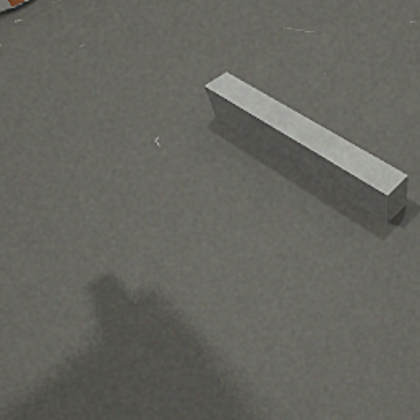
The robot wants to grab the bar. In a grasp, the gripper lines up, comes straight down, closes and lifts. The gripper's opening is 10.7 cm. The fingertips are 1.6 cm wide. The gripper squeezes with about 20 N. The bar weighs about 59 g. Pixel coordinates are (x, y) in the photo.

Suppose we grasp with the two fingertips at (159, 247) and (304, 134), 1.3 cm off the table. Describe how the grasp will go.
A finger hits the bar on the way in.
